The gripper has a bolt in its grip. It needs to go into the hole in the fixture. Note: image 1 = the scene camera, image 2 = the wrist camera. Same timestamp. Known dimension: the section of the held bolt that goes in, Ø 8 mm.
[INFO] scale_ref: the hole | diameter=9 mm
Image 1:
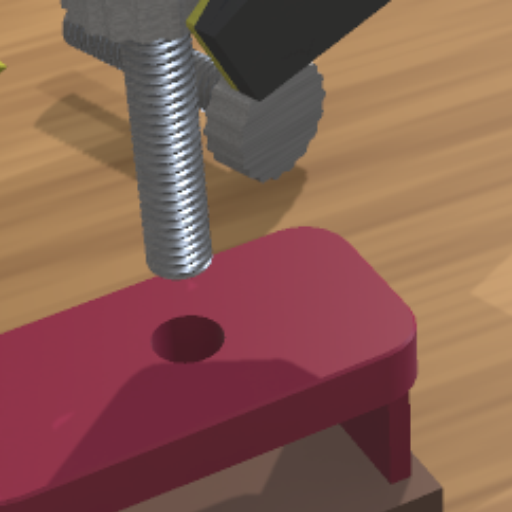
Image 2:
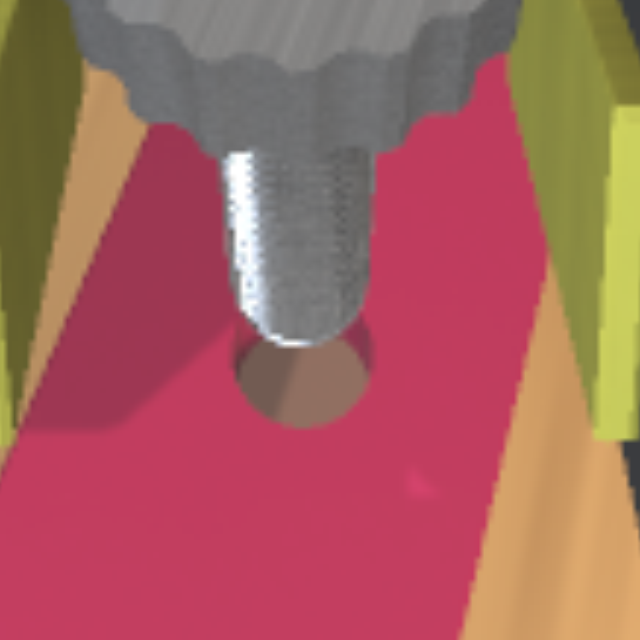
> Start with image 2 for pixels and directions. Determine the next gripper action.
It's lined up and straight, so push it straight in.
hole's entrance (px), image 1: [187, 339]
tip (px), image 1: [179, 260]
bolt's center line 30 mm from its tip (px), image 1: [155, 37]
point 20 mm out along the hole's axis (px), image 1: [173, 203]
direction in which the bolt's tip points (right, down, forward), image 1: [0.07, 0.69, 0.72]
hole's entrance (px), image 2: [302, 352]
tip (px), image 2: [299, 279]
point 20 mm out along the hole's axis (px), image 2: [299, 220]
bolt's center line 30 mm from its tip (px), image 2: [294, 11]
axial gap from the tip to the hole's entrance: 11.8 mm
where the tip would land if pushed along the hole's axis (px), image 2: [301, 352]
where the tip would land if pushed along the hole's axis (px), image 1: [188, 339]
